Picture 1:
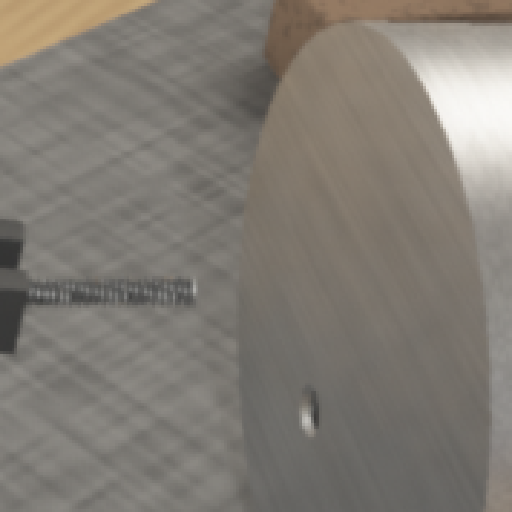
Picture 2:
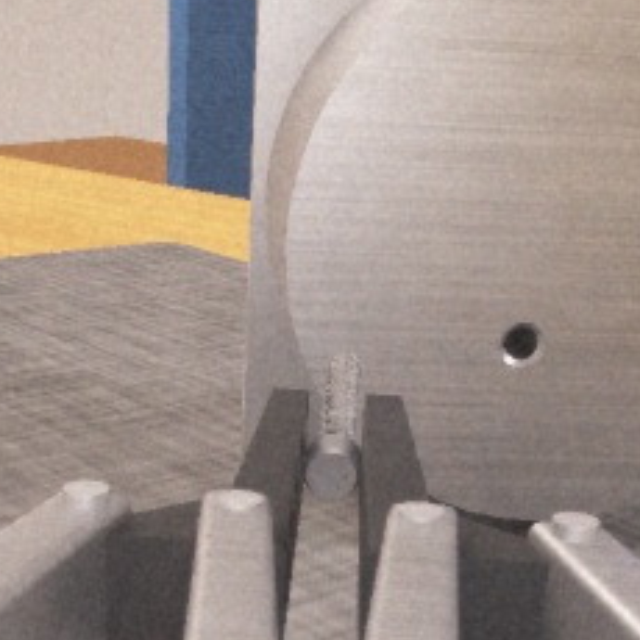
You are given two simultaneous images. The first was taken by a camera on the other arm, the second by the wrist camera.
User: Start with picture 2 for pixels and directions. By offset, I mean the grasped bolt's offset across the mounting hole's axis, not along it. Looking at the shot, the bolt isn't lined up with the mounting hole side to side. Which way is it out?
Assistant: Left
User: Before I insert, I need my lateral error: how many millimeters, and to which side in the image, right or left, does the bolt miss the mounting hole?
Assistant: 30.8 mm, left
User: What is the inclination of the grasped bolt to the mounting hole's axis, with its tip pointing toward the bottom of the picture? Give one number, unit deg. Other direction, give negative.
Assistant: -6.4
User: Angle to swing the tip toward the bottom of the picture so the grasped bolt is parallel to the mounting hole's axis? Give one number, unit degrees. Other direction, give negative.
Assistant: 6.4
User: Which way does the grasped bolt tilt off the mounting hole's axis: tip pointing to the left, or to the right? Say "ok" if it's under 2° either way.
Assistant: Right
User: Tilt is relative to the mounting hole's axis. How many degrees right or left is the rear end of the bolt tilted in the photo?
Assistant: 10.0° left.
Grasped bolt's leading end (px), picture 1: (195, 291)
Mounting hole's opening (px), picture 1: (310, 410)
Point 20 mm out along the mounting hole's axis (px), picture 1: (178, 415)
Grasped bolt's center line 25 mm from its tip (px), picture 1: (35, 292)
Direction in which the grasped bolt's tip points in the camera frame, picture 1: [1.00, 0.00, 0.08]
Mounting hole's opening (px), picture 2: (522, 344)
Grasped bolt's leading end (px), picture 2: (345, 366)
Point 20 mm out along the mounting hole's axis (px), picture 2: (555, 379)
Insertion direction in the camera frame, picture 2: [-0.09, -0.41, 0.91]
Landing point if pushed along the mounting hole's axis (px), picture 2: (338, 350)
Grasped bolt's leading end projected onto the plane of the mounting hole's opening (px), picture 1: (249, 290)
